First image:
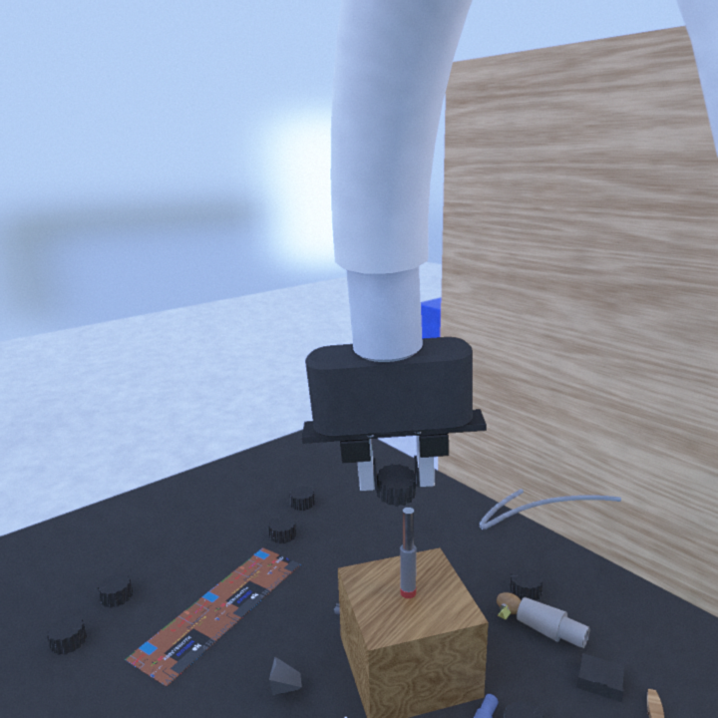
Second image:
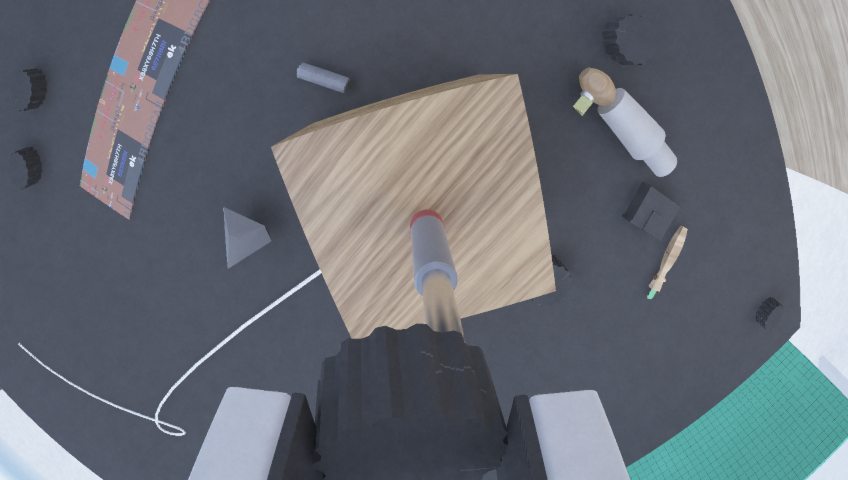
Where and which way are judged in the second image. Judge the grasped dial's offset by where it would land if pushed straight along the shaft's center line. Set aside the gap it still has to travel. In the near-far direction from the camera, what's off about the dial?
It's too near the camera.

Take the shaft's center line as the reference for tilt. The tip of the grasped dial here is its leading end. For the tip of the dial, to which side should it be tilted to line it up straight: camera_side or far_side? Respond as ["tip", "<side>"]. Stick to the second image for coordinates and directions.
["tip", "far_side"]

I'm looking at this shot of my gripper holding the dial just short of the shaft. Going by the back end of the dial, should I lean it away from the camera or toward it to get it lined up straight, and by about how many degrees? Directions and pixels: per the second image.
Toward the camera, 9°

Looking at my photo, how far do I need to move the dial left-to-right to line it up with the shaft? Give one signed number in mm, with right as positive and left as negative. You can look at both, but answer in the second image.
+9.1 mm

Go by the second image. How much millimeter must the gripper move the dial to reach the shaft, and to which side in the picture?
9.1 mm to the right

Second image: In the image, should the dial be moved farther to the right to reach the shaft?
Yes

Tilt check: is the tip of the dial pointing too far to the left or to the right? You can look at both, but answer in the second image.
left
